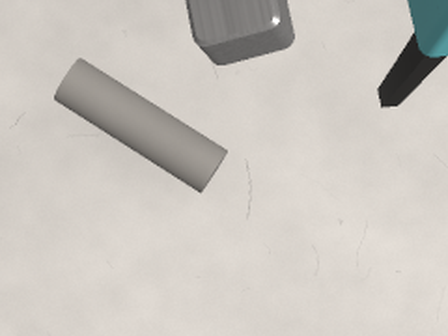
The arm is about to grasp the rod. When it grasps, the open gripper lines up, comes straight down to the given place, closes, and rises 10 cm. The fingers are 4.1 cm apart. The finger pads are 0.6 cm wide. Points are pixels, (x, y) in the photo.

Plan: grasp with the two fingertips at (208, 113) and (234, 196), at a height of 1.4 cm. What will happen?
It slips out as the fingers close.
